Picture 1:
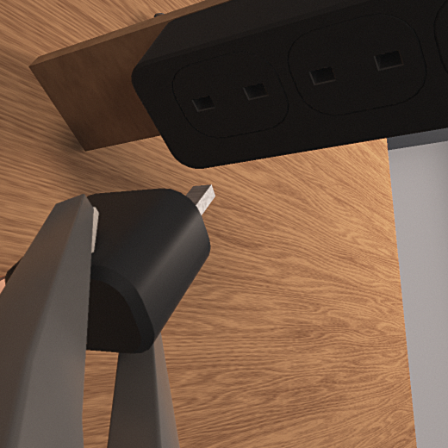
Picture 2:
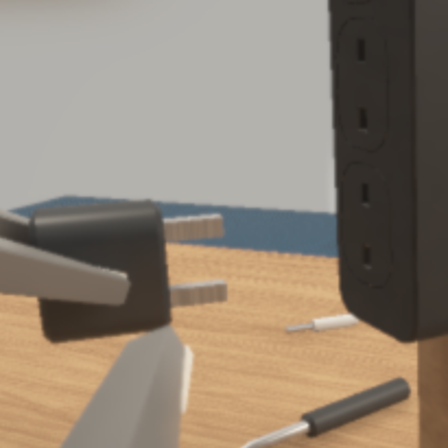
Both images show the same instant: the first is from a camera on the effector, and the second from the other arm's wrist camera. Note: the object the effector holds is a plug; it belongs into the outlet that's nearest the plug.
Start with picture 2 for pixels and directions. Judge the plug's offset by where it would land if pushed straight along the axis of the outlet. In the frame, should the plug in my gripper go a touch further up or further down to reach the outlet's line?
up
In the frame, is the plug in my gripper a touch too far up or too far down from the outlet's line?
down
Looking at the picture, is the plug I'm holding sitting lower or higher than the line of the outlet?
lower
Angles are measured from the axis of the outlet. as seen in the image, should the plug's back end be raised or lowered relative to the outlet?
it should be lowered.
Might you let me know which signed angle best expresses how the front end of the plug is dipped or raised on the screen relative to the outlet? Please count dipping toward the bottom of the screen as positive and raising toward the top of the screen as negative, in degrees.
+3°
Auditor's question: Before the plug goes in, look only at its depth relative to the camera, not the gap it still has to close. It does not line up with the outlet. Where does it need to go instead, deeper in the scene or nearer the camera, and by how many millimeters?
Nearer the camera, 1 mm
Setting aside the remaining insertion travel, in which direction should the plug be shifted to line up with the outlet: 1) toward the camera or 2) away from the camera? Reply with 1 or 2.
1
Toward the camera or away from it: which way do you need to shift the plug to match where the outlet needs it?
Toward
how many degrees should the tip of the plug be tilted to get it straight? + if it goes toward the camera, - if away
-12°
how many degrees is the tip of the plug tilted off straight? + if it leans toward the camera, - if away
+12°
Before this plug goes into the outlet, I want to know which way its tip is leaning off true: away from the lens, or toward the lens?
Toward the lens
